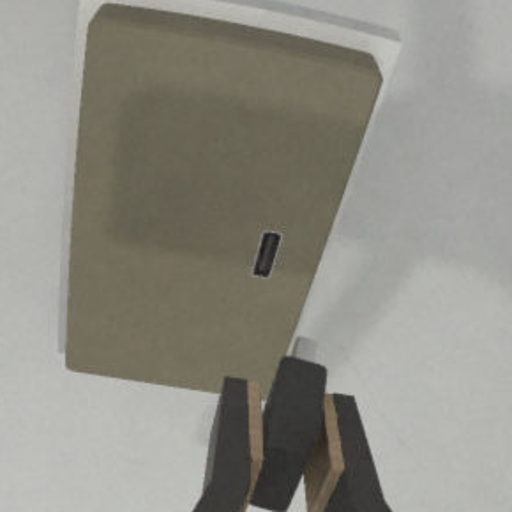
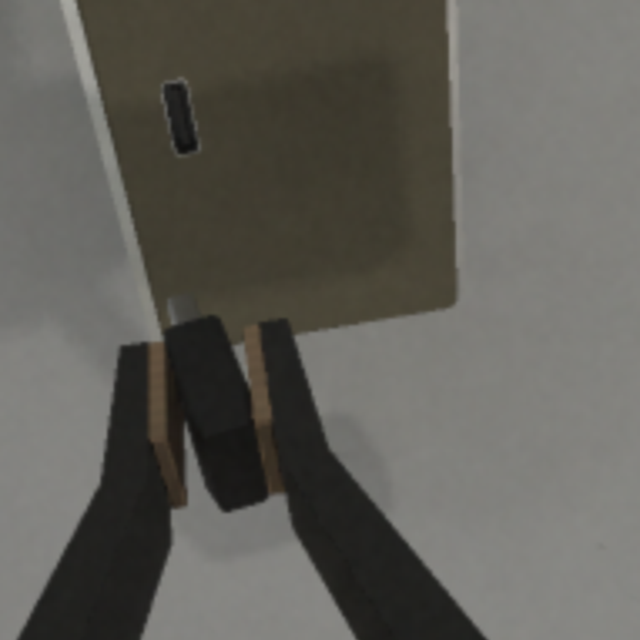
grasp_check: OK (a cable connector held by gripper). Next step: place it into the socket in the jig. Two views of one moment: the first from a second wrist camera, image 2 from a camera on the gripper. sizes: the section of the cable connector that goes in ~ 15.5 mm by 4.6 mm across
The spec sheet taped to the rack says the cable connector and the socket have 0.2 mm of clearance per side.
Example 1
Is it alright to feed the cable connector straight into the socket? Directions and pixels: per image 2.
No. Swing the cable connector's rear end 10.9° left and 3.9° closer to the camera, pivoting on its leading end. Shift the cable connector 15.8 mm closer to the camera. Then push it straight in.
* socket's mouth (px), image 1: (266, 254)
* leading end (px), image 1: (297, 366)
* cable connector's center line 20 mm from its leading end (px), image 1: (286, 431)
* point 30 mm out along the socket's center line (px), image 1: (267, 326)
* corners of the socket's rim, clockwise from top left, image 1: (264, 231), (281, 234), (268, 277), (252, 274)
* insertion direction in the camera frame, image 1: [0.03, -0.74, 0.67]
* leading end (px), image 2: (187, 330)
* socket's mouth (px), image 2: (180, 118)
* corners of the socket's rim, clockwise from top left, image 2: (161, 85), (184, 80), (199, 151), (176, 155)
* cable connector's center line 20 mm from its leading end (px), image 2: (215, 409)
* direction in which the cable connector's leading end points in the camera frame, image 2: [-0.17, -0.59, 0.79]
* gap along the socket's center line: 57.9 mm
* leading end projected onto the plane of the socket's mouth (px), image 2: (183, 187)
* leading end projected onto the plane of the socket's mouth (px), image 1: (288, 212)
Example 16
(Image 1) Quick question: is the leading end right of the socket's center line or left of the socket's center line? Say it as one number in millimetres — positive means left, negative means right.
-6.6
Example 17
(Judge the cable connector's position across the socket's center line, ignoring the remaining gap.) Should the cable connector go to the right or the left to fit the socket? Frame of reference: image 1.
It should go to the left.
